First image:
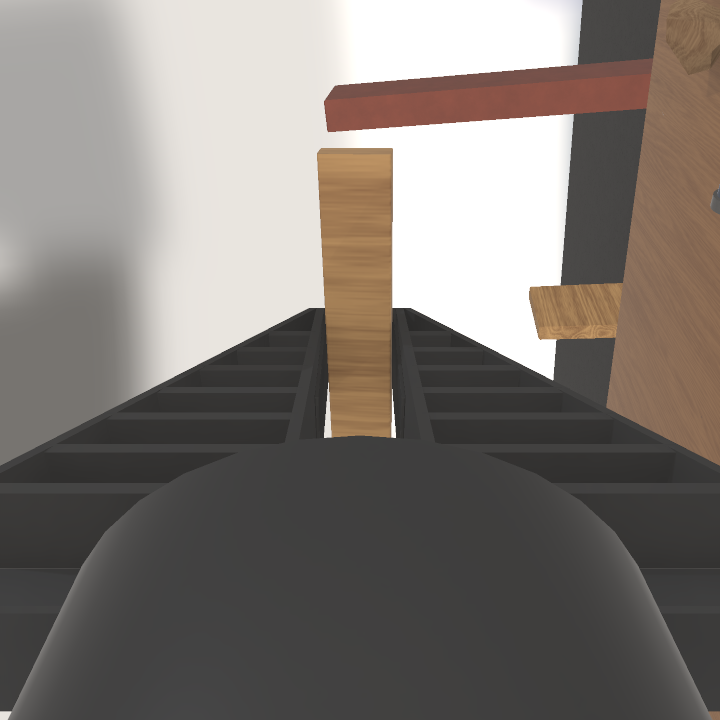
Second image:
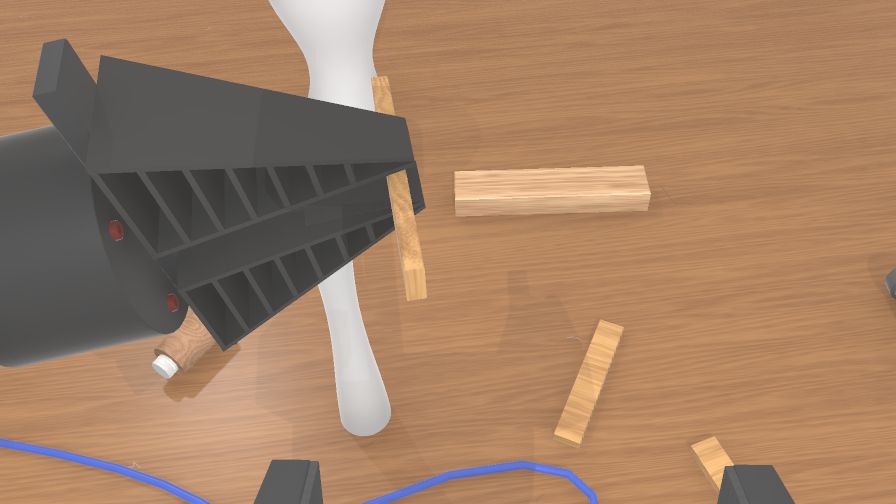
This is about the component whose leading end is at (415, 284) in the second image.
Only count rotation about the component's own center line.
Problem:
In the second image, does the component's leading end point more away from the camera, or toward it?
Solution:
toward
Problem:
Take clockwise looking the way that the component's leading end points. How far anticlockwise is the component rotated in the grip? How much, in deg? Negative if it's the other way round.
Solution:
6.3
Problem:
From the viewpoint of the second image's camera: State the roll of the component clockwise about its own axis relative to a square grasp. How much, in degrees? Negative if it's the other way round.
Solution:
6.3
